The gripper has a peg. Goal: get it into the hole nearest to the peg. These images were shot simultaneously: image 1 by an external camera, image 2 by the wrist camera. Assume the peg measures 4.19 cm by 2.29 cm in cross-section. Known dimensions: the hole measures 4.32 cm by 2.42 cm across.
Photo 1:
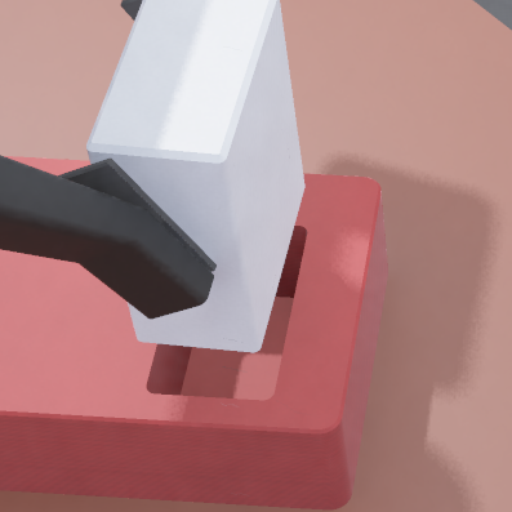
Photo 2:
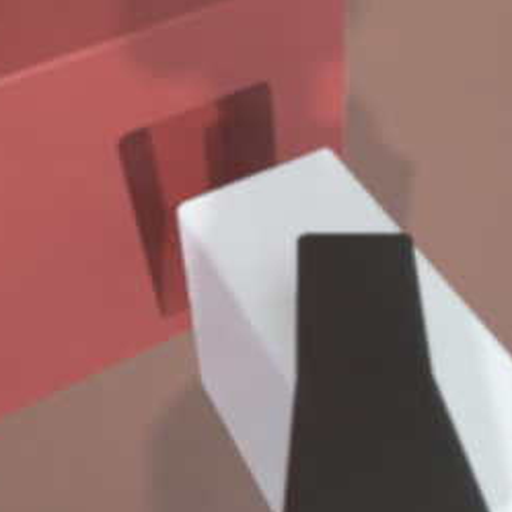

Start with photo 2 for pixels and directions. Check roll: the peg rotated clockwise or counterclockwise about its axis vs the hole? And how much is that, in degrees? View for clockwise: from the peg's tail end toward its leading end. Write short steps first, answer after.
Across its leading end, its midline runs from [194, 299] to [318, 245]
Matched to the hole, that would run from [195, 300] to [318, 243]
So it's rolled about 3° clockwise
Answer: clockwise, 3°

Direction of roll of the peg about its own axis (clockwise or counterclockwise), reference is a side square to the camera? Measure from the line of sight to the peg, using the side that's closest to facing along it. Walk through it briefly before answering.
Across its leading end, its midline runs from [194, 299] to [318, 245]
Square to the camera, that would run from [200, 311] to [316, 231]
So it's rolled about 19° clockwise
Answer: clockwise
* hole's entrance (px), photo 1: [229, 306]
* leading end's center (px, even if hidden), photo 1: [224, 262]
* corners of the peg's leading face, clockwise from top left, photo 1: [195, 179], [300, 189], [255, 351], [142, 340]
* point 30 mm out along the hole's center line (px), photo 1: [209, 205]
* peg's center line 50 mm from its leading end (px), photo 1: [187, 73]
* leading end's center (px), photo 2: [258, 271]
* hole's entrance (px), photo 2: [211, 209]
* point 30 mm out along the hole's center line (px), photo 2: [305, 349]
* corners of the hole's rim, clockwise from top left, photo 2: [114, 137], [270, 78], [284, 263], [162, 321]
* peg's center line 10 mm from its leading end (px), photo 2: [291, 319]
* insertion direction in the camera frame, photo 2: [-0.49, -0.60, 0.63]
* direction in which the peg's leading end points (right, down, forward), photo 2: [-0.49, -0.60, 0.63]
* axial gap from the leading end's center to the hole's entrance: 14.4 mm
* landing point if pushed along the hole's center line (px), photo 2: [217, 210]
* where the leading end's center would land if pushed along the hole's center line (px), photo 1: [233, 309]

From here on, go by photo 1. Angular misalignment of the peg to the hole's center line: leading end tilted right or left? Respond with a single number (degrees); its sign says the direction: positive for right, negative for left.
0
